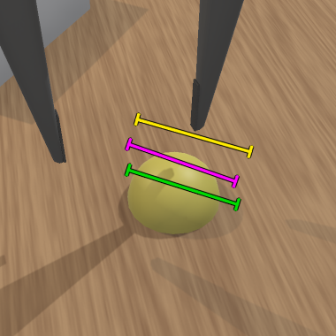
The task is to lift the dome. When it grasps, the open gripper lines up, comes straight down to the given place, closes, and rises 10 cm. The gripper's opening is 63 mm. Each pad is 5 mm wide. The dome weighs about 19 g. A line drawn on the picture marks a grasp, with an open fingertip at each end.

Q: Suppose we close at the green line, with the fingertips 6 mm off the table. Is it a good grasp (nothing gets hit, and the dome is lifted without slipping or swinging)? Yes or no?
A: Yes
